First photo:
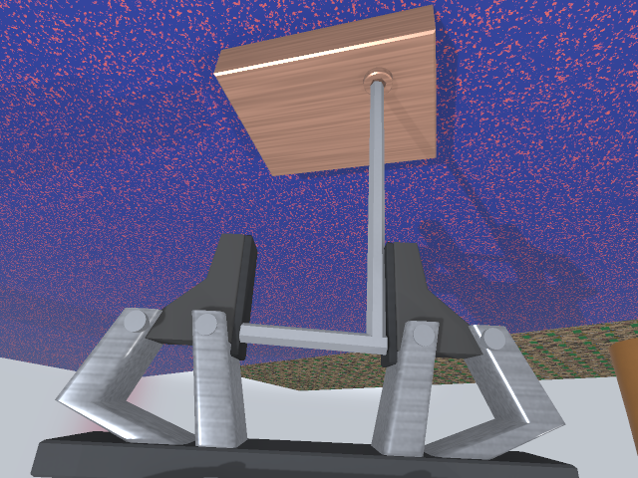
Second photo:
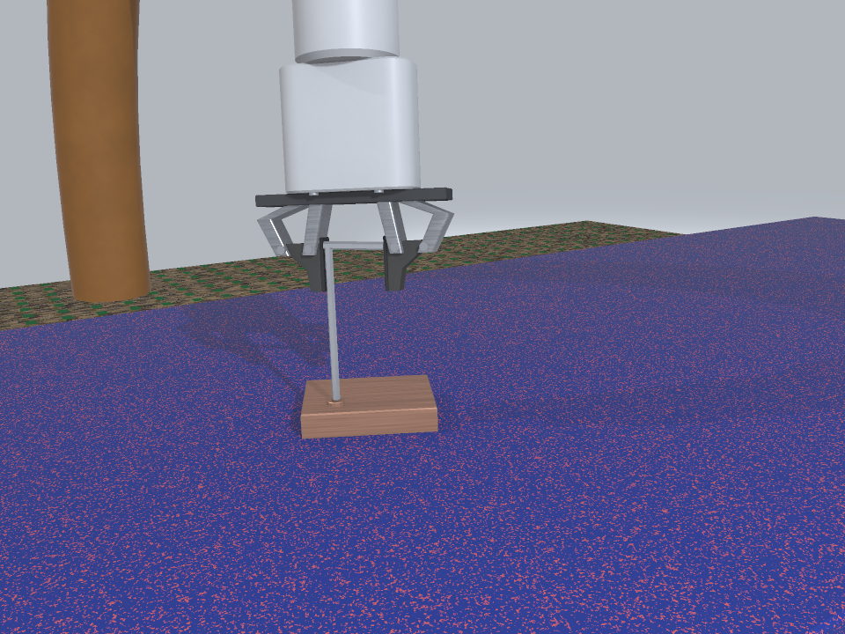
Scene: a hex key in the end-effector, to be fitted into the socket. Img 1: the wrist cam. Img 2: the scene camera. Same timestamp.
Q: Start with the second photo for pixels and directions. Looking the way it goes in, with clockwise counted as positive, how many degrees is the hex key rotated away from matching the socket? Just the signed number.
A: +17
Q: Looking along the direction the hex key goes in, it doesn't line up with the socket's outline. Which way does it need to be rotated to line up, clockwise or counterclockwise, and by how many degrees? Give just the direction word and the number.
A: counterclockwise 17
